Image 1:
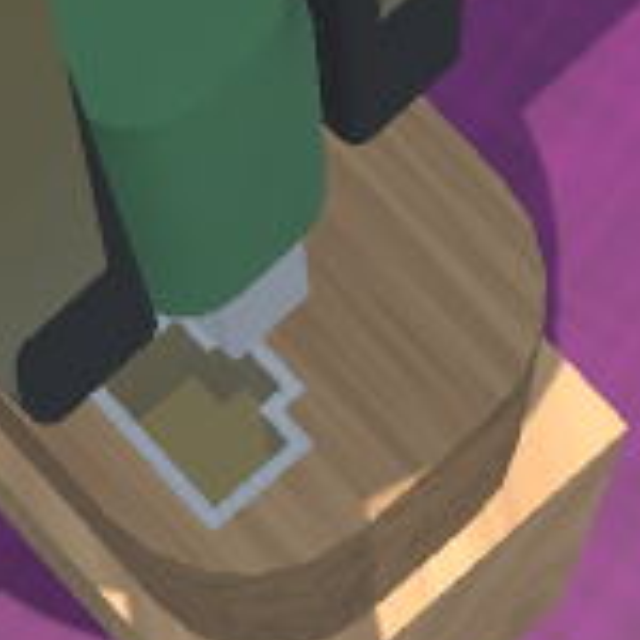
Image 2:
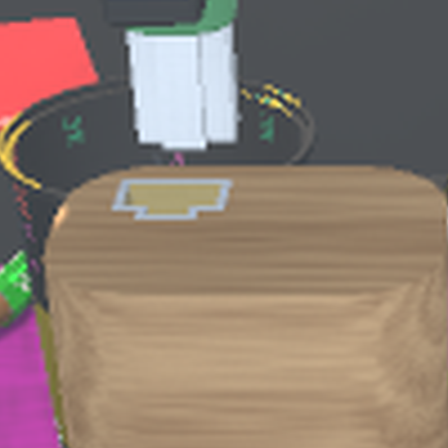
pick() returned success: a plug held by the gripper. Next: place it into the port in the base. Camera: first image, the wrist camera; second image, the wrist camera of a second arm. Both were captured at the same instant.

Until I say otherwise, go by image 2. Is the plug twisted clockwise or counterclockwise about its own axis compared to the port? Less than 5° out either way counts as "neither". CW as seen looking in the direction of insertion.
neither
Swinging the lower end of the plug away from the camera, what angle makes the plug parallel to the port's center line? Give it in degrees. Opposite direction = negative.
0
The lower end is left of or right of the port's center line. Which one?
right
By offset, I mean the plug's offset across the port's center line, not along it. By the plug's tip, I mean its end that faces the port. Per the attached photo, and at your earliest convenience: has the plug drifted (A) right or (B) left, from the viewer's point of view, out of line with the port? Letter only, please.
A
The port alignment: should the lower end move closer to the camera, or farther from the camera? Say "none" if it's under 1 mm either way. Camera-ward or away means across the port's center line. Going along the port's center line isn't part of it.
farther
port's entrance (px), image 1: [195, 413]
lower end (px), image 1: [211, 266]
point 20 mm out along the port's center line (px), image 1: [169, 333]
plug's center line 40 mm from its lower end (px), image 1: [150, 25]
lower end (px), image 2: [189, 132]
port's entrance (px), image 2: [172, 195]
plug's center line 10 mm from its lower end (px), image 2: [182, 54]
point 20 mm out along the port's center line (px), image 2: [157, 46]
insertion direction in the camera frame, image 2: [-0.01, 0.82, 0.57]
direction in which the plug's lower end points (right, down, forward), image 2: [-0.01, 0.83, 0.56]
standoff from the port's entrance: 11.4 mm
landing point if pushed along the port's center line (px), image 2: [197, 216]
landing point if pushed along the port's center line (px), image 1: [223, 315]
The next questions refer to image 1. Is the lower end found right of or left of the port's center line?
right
